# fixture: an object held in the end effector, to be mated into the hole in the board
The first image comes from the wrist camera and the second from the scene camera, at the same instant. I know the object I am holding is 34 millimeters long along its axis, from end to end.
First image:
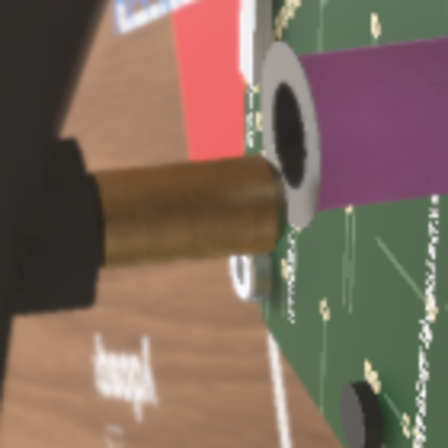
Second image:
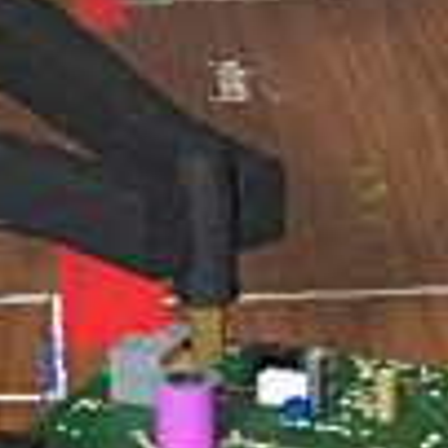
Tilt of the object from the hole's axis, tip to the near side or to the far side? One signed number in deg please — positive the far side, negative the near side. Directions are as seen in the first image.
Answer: -2.3

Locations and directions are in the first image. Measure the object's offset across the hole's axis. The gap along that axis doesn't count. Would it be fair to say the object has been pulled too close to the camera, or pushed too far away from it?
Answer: pulled

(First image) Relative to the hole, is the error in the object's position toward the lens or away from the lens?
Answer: Toward the lens

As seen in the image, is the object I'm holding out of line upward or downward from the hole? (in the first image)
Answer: downward

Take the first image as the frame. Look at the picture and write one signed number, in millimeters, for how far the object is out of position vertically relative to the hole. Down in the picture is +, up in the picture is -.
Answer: +3.5 mm
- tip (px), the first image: [278, 201]
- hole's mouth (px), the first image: [289, 135]
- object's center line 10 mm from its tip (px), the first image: [99, 220]
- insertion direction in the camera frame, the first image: [0.99, -0.13, 0.10]
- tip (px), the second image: [209, 364]
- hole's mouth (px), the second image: [186, 378]
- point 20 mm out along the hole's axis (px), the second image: [183, 251]
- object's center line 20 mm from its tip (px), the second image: [204, 240]
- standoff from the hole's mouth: 1.5 mm
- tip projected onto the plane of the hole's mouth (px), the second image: [209, 373]
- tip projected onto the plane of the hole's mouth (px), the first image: [304, 198]

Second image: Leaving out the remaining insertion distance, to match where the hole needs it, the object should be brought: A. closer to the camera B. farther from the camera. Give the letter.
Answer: A

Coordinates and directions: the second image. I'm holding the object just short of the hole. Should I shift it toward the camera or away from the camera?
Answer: I should shift it toward the camera.
